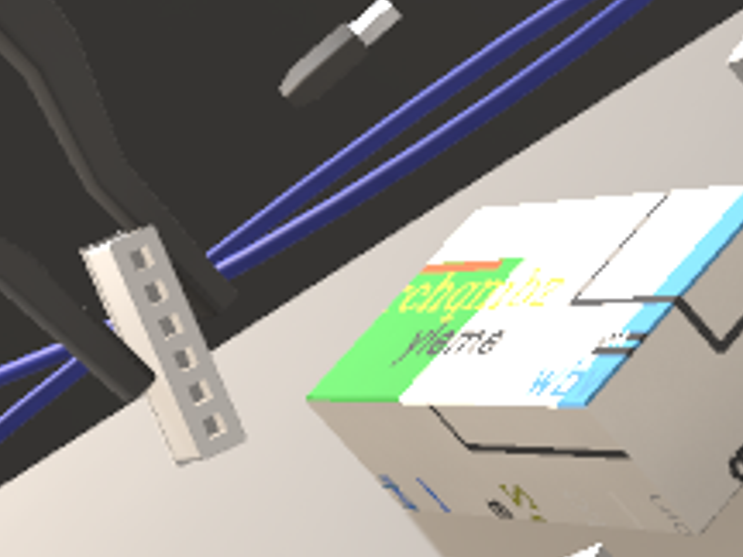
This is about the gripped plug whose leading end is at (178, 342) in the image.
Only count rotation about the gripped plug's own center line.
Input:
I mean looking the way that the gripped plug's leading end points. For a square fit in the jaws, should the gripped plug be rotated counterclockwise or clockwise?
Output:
Clockwise

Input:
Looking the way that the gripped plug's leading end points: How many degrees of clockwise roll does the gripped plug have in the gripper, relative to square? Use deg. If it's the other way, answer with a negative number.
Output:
-21

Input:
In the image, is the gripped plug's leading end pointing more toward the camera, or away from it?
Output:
Toward

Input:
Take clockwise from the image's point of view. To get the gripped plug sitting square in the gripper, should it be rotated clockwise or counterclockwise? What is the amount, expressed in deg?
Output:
21° counterclockwise

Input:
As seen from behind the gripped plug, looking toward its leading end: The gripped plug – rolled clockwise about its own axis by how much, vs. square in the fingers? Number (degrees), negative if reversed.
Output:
-21
